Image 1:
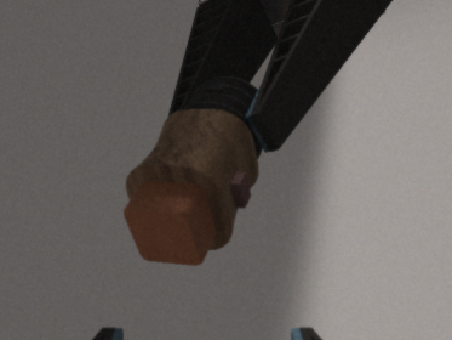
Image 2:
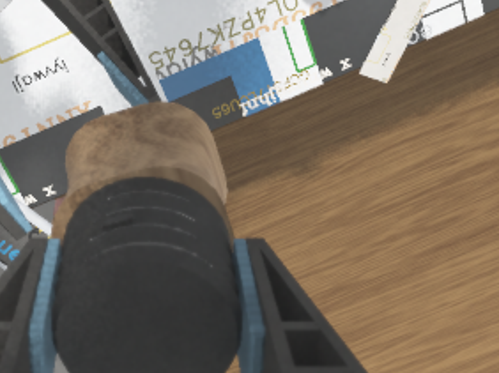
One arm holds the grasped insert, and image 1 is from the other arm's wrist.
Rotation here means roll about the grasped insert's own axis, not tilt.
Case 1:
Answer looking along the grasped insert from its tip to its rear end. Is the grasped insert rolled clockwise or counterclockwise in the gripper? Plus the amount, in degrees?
Clockwise, 17 degrees
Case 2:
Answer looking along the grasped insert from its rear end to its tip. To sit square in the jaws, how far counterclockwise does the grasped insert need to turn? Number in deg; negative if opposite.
-17
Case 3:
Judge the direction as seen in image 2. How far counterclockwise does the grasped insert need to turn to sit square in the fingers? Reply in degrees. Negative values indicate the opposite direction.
-17
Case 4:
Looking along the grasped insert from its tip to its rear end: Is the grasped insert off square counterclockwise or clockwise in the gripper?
Clockwise
